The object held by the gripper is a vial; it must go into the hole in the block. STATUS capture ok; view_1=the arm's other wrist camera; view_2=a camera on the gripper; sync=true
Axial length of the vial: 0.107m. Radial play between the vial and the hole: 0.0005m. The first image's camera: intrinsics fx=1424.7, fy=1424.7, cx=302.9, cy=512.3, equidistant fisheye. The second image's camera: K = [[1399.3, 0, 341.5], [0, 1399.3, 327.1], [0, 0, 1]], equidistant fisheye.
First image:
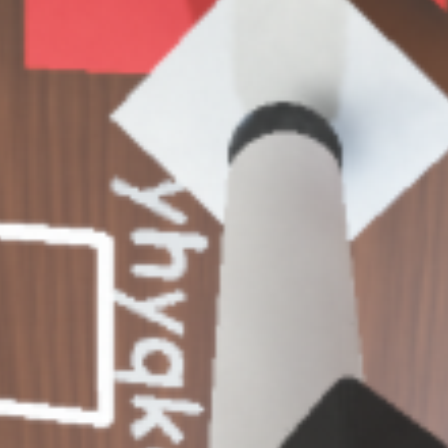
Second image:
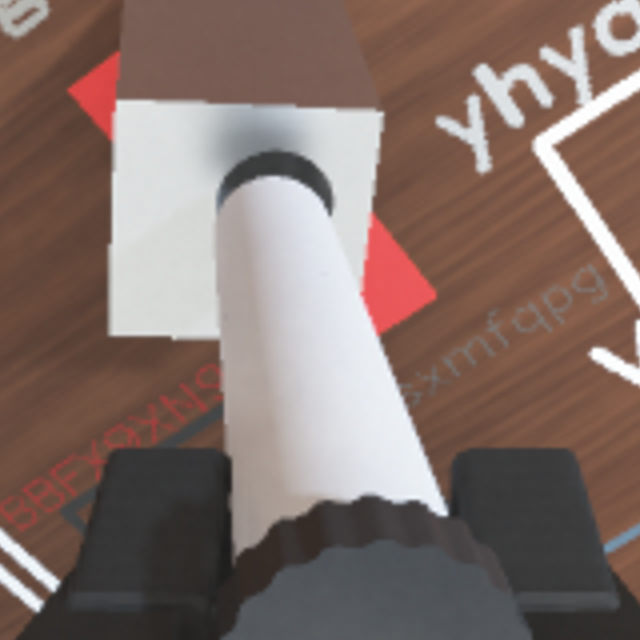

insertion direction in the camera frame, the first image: [0.18, -0.48, 0.86]
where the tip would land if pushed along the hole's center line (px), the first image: x=300, y=160
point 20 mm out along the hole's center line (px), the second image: x=286, y=276
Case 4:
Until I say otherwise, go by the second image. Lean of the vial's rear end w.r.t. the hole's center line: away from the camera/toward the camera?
toward
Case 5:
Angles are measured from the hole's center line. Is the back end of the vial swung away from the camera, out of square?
No
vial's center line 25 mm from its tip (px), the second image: x=284, y=286
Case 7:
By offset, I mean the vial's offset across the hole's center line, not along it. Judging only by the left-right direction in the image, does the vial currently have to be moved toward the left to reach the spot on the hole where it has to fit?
No
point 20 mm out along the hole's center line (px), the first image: x=255, y=198
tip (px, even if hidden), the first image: x=284, y=182
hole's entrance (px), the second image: x=274, y=204
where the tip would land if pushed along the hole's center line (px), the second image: x=266, y=193
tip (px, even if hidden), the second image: x=272, y=232
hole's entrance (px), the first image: x=285, y=158
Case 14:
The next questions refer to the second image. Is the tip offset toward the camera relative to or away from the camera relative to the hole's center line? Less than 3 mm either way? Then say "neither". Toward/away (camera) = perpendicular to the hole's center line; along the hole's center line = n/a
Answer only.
neither
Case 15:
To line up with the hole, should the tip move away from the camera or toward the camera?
away
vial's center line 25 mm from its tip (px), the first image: x=286, y=269
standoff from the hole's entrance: 11.4 mm
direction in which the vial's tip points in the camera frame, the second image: [-0.10, -0.31, 0.95]
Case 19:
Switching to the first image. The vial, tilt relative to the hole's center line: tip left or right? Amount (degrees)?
11° left
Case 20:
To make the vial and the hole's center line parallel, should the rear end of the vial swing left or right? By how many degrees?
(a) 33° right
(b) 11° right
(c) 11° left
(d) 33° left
c
